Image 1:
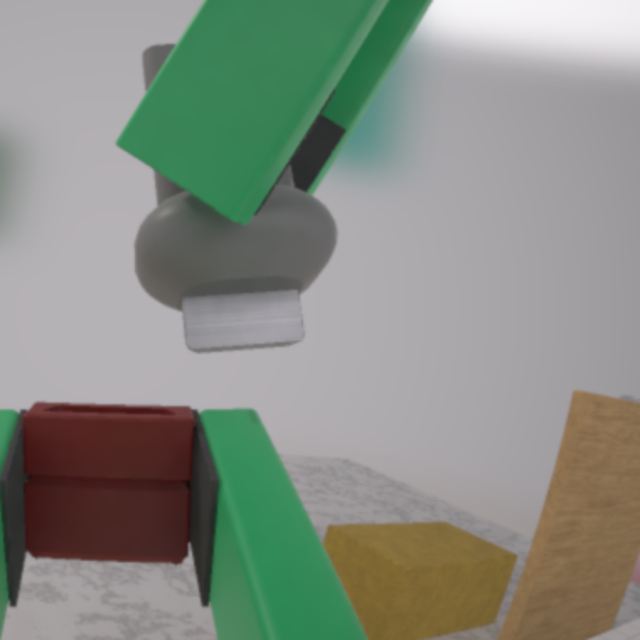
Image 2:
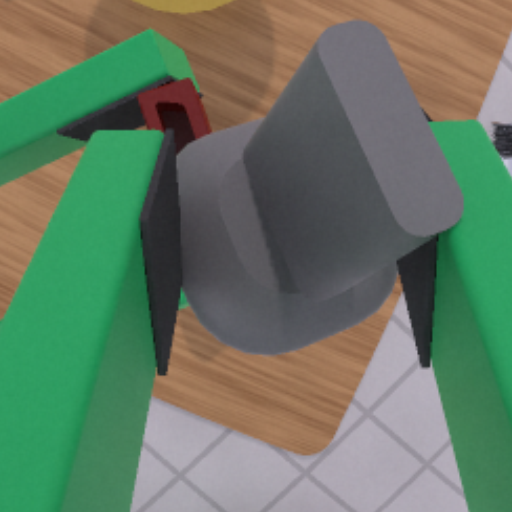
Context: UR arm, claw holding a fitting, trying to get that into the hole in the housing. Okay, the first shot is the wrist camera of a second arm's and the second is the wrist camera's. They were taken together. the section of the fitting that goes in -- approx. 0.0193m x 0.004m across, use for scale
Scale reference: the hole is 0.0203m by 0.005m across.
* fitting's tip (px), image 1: (245, 347)
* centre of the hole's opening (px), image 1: (110, 410)
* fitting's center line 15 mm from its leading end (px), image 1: (234, 258)
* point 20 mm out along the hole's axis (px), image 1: (112, 279)
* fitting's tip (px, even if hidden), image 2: (252, 257)
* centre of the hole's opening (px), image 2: (185, 153)
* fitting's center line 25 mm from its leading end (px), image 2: (298, 213)
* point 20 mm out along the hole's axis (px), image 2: (170, 133)
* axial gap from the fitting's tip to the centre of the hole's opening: 9.5 mm
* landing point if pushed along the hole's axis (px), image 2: (254, 258)
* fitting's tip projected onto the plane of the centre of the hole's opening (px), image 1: (242, 406)

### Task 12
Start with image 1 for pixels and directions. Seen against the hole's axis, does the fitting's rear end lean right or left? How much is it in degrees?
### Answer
6° left

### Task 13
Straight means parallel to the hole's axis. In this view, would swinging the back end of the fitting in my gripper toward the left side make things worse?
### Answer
Yes

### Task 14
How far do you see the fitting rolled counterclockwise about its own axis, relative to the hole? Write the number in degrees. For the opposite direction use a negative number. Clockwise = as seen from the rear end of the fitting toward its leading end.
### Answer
3

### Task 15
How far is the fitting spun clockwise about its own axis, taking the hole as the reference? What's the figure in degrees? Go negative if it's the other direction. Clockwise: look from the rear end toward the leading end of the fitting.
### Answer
-3

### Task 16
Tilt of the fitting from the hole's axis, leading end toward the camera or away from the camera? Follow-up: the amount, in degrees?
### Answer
19° toward

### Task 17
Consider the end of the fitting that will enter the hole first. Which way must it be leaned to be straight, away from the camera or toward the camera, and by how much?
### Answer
Away from the camera, 19°

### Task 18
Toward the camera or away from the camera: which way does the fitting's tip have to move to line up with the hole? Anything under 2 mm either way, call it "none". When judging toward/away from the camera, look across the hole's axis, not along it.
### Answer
toward

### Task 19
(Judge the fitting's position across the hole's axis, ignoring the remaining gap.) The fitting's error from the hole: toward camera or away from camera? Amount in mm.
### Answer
Away from camera, 5.9 mm.

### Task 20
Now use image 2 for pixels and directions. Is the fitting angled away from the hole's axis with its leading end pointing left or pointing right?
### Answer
left

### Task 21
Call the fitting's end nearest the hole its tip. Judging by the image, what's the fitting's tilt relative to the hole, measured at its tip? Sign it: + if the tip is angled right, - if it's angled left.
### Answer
-16°
